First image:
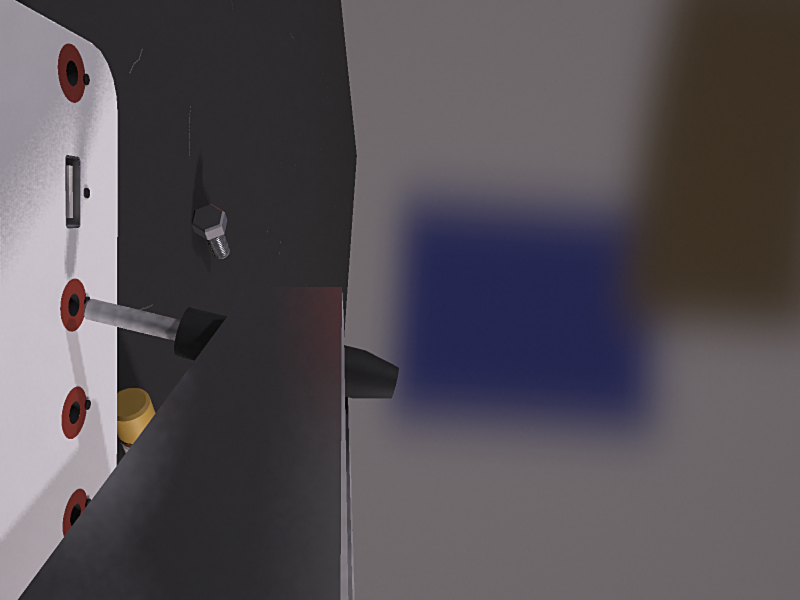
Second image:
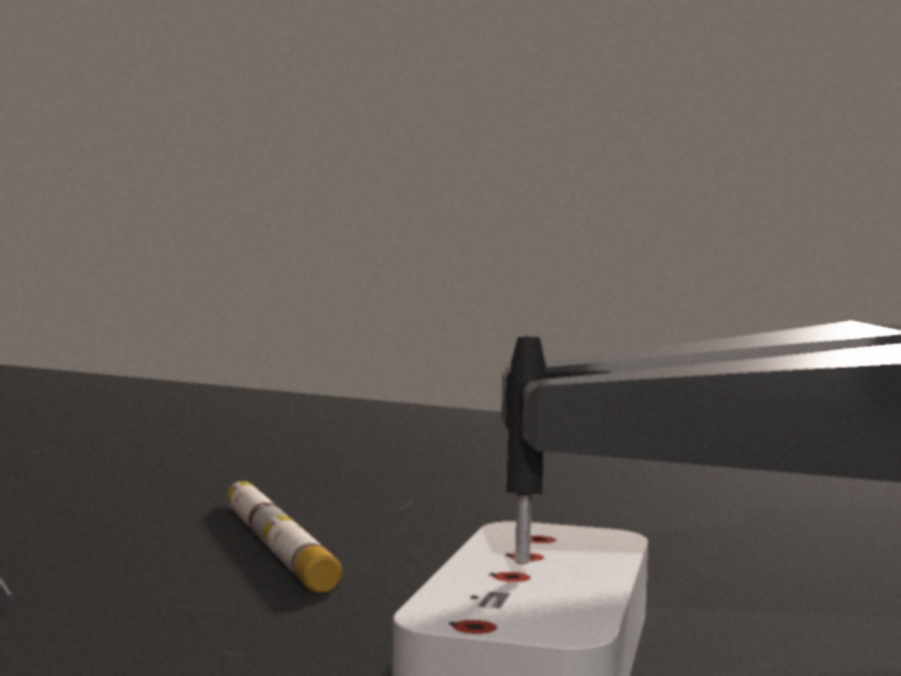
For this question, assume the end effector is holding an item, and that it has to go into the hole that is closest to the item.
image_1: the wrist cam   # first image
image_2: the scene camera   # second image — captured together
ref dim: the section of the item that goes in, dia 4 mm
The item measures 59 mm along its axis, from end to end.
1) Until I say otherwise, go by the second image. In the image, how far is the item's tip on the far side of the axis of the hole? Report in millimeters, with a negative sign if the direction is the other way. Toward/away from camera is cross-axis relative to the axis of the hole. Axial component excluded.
-0.5

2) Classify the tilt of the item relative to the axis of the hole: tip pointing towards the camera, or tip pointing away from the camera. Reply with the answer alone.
Towards

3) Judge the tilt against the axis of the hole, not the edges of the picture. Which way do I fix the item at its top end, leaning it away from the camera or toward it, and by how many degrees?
Toward the camera, 11°

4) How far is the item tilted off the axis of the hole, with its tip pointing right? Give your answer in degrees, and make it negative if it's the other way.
0

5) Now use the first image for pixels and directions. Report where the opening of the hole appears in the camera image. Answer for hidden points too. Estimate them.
(73, 305)

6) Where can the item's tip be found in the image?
(86, 308)

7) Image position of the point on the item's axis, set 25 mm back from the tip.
(220, 340)

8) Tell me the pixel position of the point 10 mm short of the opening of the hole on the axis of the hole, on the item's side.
(127, 308)

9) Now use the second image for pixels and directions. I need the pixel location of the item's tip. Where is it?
(522, 564)

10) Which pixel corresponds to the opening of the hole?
(511, 576)

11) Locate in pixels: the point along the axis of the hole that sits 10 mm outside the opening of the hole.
(512, 538)

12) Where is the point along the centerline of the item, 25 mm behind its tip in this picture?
(525, 466)

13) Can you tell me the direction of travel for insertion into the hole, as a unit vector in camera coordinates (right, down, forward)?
[-0.02, 1.00, 0.06]

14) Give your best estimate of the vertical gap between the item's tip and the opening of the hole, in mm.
3.6

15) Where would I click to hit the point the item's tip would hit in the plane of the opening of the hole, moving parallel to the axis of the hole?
(521, 577)

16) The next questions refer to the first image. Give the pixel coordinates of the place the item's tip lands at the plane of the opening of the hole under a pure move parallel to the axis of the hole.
(66, 307)
